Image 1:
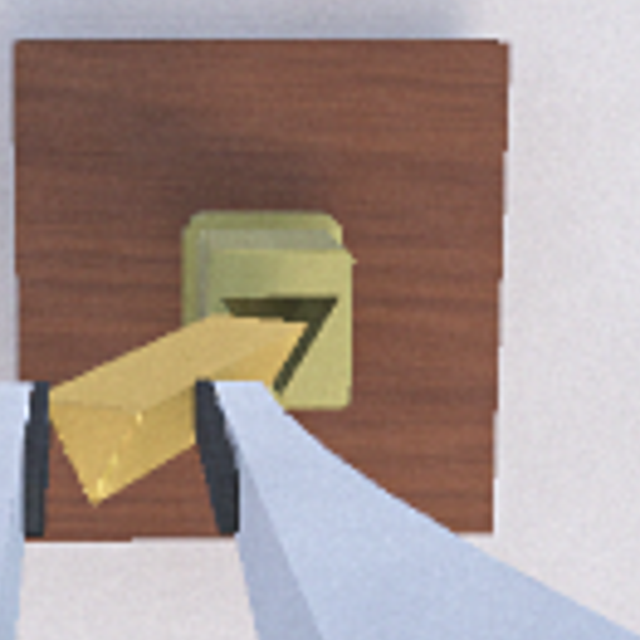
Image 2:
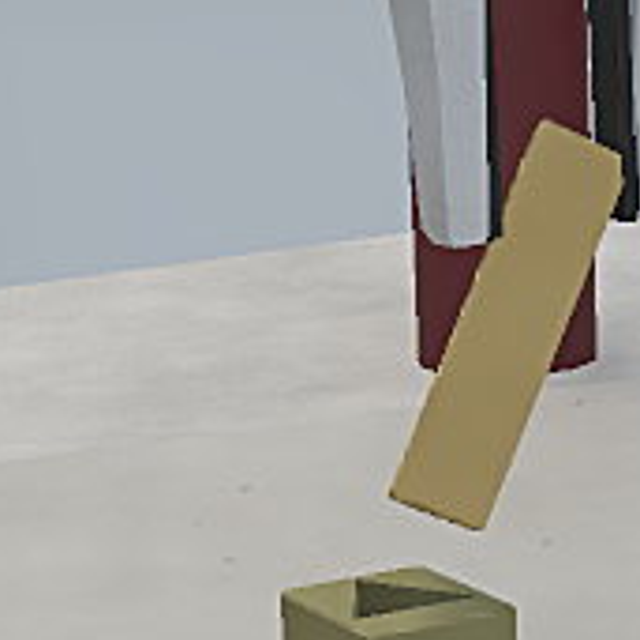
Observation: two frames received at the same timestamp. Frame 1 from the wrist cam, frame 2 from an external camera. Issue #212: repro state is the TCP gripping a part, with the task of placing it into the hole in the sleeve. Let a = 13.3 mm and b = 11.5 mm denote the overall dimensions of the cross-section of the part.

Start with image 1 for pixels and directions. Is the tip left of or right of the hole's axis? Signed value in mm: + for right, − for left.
-3.7
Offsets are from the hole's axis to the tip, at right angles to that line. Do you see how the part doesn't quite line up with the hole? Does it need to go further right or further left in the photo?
It needs to go further right.
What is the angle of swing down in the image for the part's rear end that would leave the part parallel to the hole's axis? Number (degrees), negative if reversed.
-2
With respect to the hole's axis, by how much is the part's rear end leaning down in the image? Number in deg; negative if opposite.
2
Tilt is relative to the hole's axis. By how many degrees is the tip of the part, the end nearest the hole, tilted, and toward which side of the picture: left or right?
29° to the right
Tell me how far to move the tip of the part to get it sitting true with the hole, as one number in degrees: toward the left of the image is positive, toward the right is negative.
29°
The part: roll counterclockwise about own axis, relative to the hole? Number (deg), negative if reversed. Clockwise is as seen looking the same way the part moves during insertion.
0
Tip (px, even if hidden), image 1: (261, 346)
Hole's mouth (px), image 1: (280, 330)
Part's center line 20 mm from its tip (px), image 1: (195, 381)
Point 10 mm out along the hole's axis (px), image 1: (289, 345)
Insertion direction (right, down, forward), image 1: [-0.04, -0.19, 0.98]
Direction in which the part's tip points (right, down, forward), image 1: [0.45, -0.21, 0.87]
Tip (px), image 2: (419, 509)
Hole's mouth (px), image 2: (396, 598)
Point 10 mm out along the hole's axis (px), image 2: (392, 514)
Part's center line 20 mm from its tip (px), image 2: (484, 348)
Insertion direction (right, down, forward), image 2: [0.08, 0.98, 0.20]
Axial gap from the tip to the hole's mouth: 10.0 mm
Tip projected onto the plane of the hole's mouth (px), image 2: (423, 592)
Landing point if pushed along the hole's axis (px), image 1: (253, 332)
